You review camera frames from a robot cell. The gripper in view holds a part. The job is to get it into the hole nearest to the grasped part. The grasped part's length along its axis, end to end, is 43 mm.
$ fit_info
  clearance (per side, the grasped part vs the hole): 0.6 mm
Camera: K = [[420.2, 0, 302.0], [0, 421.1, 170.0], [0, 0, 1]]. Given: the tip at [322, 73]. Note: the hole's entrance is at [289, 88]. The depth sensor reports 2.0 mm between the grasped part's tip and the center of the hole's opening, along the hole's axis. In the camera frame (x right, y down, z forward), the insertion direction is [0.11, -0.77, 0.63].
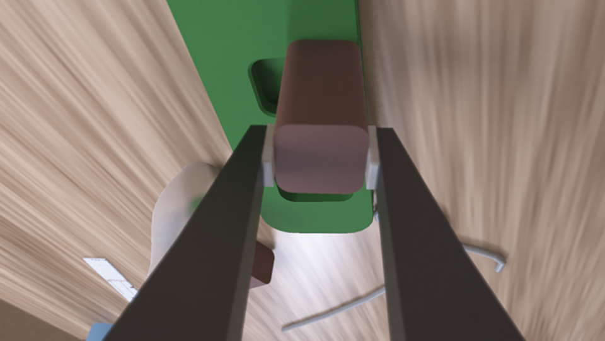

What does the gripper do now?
Tilt the part's tail end 3 deg left and 7 deg to the far side, pivoting on its tip. Twist it 9 deg counterclockwise, as seen from its tail end. Shift the part 10.3 mm left and 10.7 mm to the far side. Then push it straight in.
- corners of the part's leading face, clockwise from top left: [285, 39], [361, 40], [355, 103], [288, 102]
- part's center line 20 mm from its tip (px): [321, 108]
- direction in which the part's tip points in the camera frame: [0.05, -0.69, 0.72]
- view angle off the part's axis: 31 deg
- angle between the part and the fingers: 0 deg
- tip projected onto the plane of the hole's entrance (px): [323, 69]
